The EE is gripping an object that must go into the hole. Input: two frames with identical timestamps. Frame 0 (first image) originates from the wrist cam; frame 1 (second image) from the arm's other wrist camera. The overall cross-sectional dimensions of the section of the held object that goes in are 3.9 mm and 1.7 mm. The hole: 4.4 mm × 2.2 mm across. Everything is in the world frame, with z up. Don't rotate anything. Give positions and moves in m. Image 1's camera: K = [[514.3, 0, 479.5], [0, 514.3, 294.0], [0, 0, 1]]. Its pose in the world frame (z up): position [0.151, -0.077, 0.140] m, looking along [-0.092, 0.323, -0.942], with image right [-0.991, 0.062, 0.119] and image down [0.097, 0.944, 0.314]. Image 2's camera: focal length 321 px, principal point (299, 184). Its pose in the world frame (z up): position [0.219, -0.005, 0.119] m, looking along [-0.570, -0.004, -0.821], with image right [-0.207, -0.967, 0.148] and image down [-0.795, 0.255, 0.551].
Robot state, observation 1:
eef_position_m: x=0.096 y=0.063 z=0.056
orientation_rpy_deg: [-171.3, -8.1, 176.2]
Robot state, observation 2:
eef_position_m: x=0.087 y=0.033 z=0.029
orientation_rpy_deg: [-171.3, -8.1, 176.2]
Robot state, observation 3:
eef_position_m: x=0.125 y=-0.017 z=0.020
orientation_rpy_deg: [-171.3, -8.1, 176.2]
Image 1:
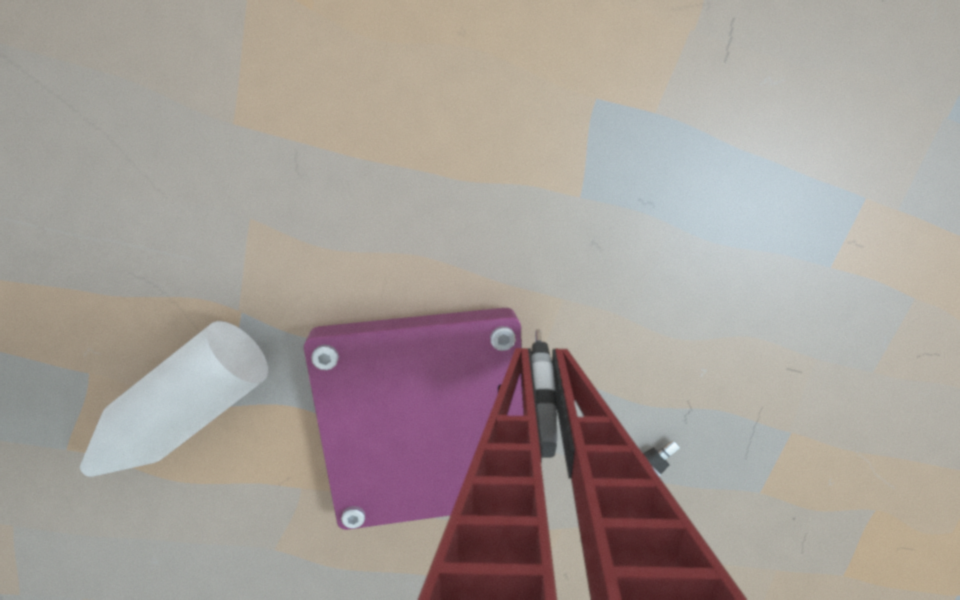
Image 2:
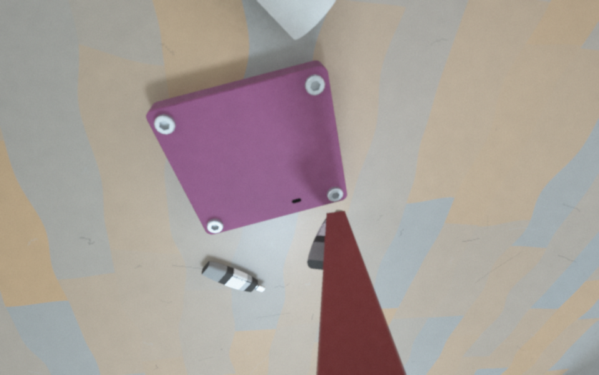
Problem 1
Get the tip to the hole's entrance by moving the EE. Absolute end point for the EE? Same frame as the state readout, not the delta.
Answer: x=0.136 y=0.000 z=0.019

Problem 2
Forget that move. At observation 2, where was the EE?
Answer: x=0.087 y=0.033 z=0.029
